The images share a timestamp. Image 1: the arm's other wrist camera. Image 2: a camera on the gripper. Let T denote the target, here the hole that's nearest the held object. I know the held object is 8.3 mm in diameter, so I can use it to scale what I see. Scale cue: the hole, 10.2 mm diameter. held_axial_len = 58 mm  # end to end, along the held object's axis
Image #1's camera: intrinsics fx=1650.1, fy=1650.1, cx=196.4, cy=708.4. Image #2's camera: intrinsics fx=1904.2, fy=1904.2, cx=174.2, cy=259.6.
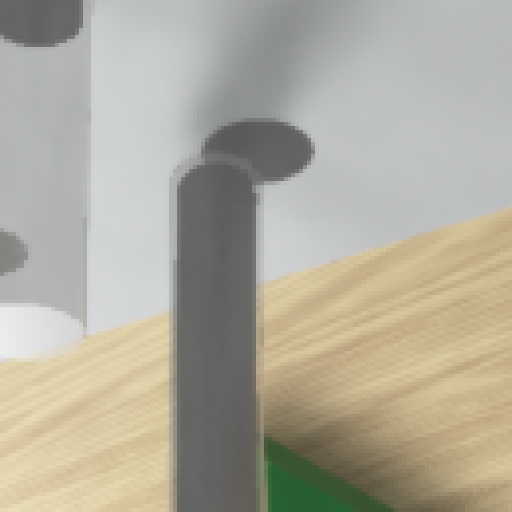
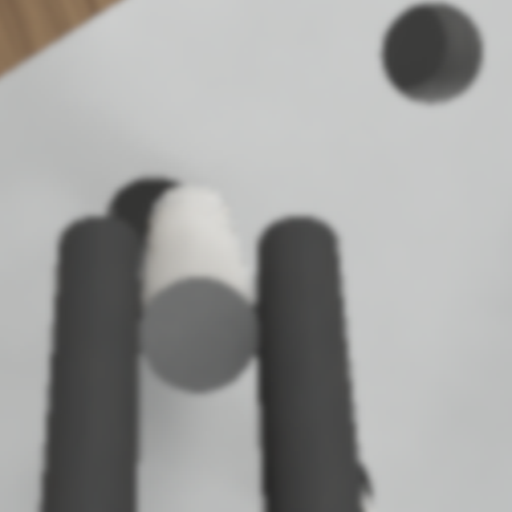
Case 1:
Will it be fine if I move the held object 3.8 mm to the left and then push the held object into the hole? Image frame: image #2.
Yes. It's already straight, so go ahead.
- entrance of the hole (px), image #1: [257, 153]
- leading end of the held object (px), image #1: [215, 175]
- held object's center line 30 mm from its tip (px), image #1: [216, 488]
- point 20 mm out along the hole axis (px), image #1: [259, 357]
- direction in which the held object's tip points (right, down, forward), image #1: [0.00, -0.97, 0.25]
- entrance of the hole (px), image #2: [153, 226]
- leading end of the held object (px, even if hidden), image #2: [191, 225]
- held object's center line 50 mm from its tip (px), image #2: [197, 315]
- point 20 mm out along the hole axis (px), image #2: [151, 256]
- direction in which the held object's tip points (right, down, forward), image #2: [0.00, -0.15, 0.99]
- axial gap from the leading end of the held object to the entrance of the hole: 2.0 mm
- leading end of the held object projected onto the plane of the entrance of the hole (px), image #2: [191, 222]
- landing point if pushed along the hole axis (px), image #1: [215, 155]
